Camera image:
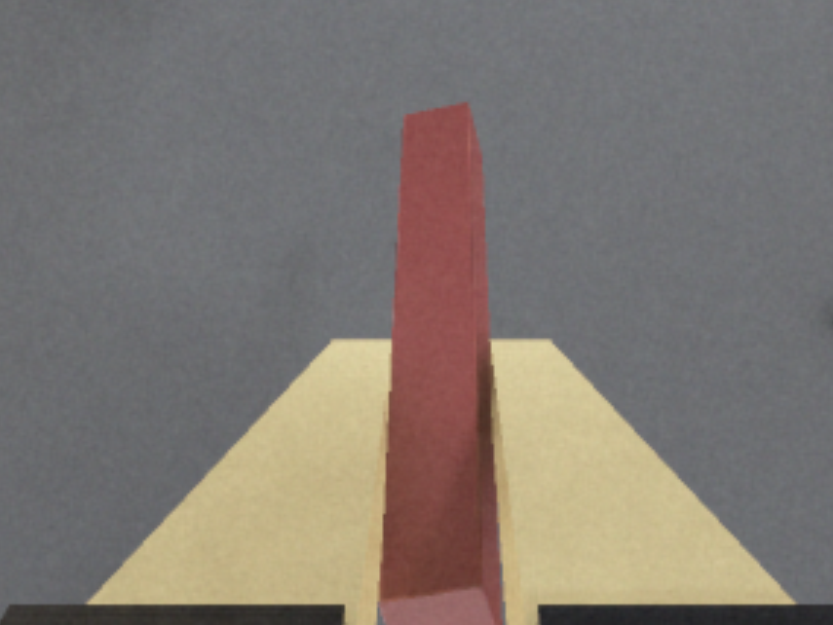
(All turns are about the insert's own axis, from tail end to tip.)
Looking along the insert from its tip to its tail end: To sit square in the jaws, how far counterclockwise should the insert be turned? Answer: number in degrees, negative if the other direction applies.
13.2
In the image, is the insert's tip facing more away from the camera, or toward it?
Away
